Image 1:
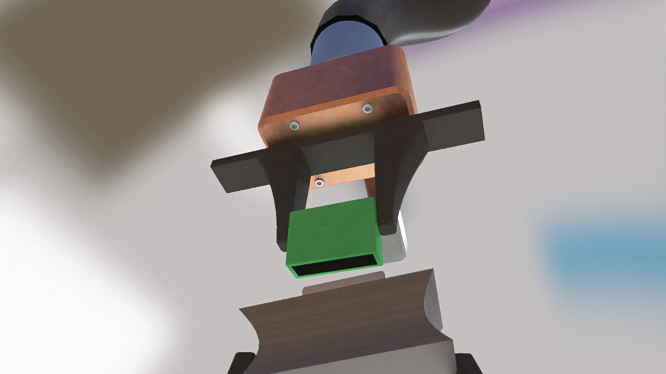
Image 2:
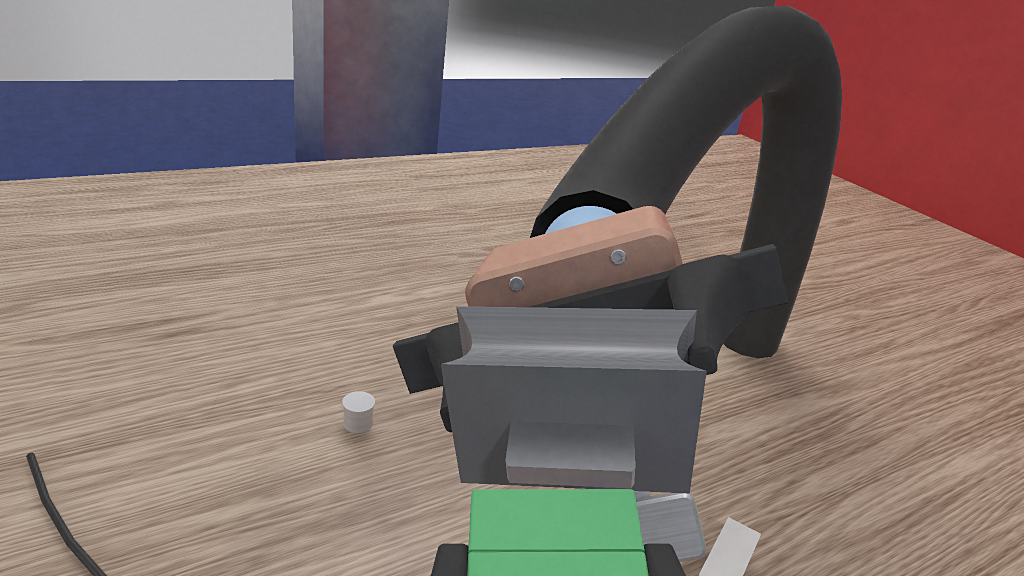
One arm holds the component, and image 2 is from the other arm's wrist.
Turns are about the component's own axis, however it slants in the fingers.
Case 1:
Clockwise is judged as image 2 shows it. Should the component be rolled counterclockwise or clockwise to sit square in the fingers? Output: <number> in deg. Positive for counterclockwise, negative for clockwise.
+15

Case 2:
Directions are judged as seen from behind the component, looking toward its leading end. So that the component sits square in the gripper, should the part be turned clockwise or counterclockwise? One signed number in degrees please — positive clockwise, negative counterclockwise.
+15

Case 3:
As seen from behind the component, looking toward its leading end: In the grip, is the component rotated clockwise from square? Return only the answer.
No

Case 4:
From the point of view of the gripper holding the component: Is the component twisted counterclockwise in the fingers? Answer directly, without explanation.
Yes
